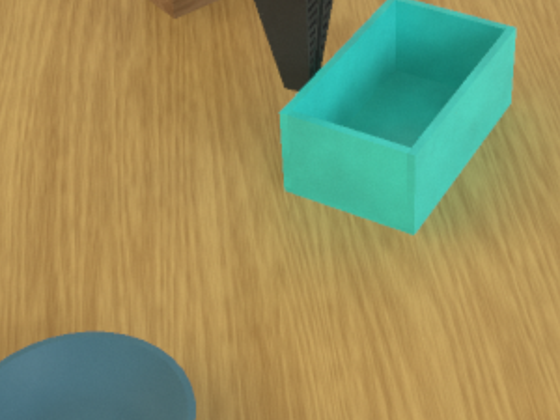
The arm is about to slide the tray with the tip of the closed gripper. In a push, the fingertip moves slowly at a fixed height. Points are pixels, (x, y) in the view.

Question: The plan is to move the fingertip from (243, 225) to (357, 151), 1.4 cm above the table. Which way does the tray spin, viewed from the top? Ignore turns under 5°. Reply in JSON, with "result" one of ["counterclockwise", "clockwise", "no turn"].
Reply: {"result": "no turn"}
